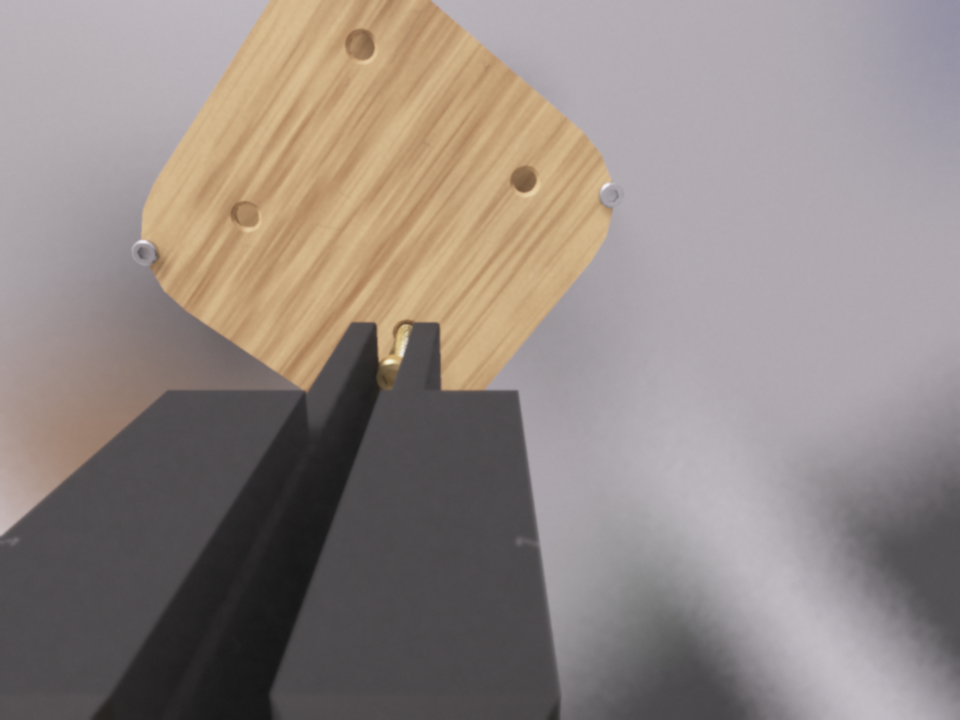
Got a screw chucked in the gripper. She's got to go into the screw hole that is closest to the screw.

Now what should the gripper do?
It's lined up and straight, so slide it straight in.
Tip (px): [407, 333]
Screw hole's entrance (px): [407, 333]
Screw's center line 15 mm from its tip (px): [399, 358]
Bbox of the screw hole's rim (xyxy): [395, 322, 418, 344]
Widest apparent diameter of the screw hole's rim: 23 px
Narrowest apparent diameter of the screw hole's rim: 21 px
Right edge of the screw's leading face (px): [416, 336]
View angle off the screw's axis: 18°

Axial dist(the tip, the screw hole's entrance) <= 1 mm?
Yes
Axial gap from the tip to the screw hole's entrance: 0.2 mm
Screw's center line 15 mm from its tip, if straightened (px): [402, 356]
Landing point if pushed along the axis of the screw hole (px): [407, 333]
